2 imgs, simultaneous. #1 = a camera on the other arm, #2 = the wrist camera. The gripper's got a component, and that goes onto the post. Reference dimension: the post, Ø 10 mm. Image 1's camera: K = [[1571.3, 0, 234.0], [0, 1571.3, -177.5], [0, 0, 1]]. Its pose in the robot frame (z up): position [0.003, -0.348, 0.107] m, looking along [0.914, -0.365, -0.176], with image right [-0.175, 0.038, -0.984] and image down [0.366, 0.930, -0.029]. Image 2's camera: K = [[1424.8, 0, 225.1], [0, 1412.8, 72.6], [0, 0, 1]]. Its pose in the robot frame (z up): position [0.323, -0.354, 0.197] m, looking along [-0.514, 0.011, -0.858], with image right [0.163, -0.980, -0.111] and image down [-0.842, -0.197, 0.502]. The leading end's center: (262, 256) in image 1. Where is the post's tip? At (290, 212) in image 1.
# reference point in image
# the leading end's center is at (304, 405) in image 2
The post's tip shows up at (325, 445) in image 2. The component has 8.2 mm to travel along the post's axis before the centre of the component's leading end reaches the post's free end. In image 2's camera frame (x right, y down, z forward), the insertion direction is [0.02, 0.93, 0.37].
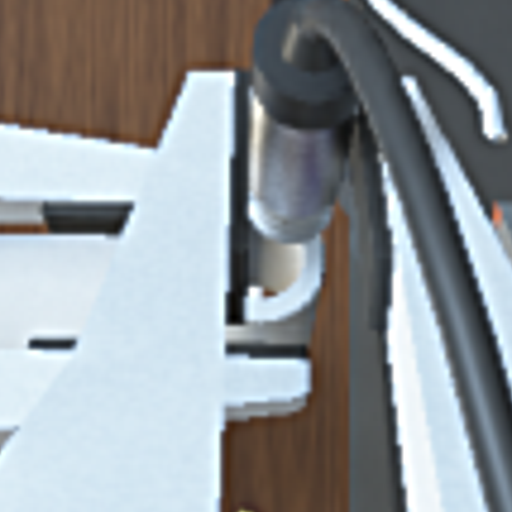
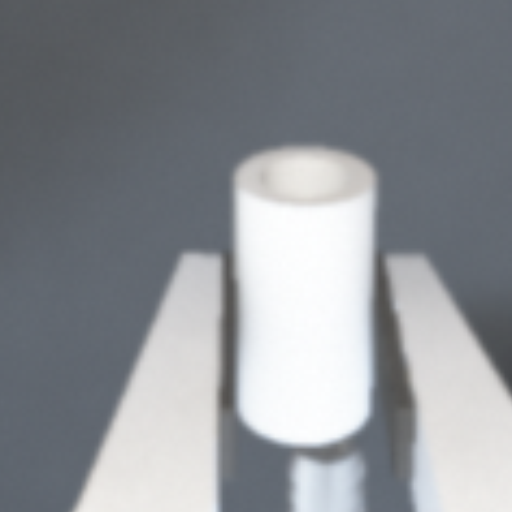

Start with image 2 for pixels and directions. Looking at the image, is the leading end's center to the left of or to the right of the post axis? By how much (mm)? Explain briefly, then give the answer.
Leading end at (304, 405), post at (325, 445)
Gap along the axis ≈ 8.2 mm
Pushed straight on, it lands at (303, 460)
Its miss has a component of 21.9 px to the left
Scale that way ≈ 8.01 px/mm
Offset = 21.9 / 8.01 = 2.7 mm
=> 2.7 mm left
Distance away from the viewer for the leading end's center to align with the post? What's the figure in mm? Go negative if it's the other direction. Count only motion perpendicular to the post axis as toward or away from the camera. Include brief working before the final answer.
Image 2: leading end at (304, 405), post at (325, 445)
Image 1: leading end at (262, 256), post at (290, 212)
Let g be the gap along the axis, d the offset away from image 2's camera, and s the offset to the right in image 2
s ≈ -2.7 mm
In image 2 it looks 4.7 mm out along the axis: 0.81 g + 0.59 d + 0.01 s = 4.7
In image 1 it looks -2.7 mm across the axis (right is positive): 0.99 d - 0.16 s = -2.7
Solving: g = 8.1 mm, d = -3.2 mm
=> 3.2
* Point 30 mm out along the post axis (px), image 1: (280, 285)
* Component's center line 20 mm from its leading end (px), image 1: (258, 301)
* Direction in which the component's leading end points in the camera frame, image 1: [0.01, -0.54, -0.84]
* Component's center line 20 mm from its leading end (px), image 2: (304, 261)
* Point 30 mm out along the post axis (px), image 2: (327, 235)
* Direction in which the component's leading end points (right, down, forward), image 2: [0.02, 0.93, 0.37]
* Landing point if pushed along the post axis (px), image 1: (264, 235)
